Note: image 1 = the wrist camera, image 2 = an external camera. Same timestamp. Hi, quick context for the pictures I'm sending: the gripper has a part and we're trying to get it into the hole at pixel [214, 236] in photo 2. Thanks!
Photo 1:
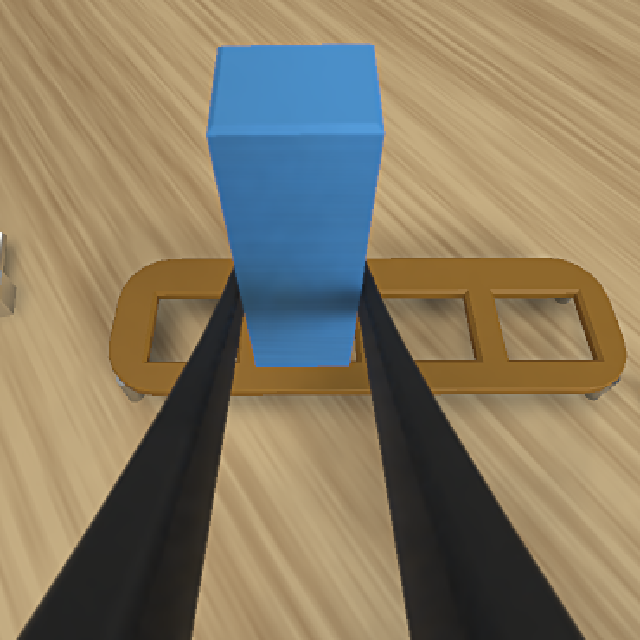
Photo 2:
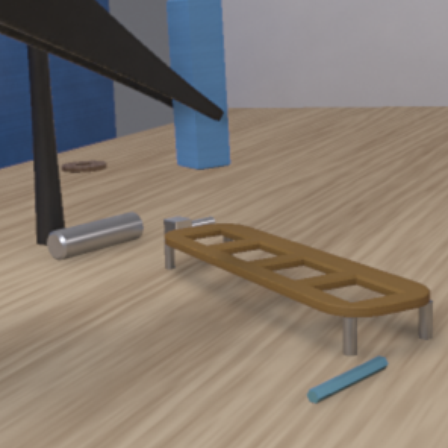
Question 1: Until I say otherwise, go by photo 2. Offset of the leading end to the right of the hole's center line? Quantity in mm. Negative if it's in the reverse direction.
-3.8
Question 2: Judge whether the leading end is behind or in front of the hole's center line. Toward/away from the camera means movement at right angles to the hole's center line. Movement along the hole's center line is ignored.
In front
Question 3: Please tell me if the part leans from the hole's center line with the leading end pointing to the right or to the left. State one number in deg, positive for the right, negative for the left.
1
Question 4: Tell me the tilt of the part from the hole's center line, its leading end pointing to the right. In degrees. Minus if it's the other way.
1
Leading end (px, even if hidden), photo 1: (302, 334)
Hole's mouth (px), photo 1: (195, 325)
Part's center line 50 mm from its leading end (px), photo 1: (298, 193)
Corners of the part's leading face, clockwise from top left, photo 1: (262, 306), (342, 306), (345, 363), (260, 364)
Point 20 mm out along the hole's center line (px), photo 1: (184, 292)
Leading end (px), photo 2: (203, 166)
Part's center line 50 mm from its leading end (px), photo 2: (196, 48)
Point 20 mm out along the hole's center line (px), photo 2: (213, 194)
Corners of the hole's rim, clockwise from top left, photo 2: (181, 234), (220, 228), (248, 237), (207, 244)
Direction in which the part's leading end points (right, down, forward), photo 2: [0.09, 0.97, 0.20]
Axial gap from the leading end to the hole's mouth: 40.1 mm
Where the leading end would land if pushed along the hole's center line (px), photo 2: (206, 256)
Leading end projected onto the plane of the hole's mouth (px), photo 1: (302, 396)
